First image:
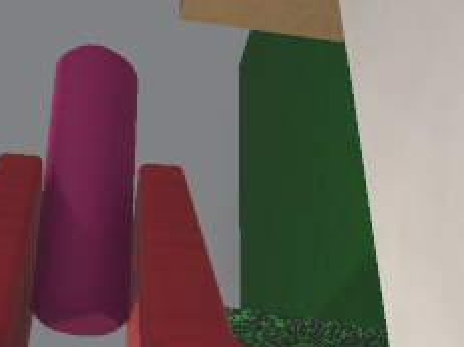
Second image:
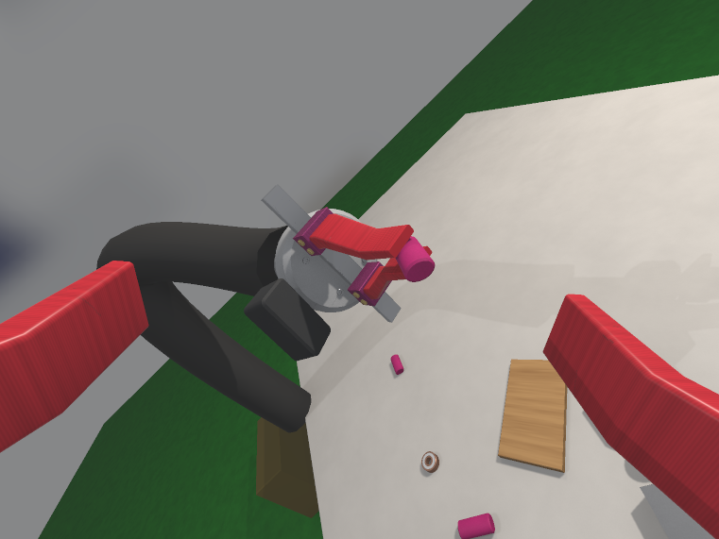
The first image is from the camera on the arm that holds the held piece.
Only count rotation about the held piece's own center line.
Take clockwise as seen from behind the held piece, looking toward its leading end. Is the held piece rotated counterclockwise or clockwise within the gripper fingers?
counterclockwise
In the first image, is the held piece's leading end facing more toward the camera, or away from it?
away
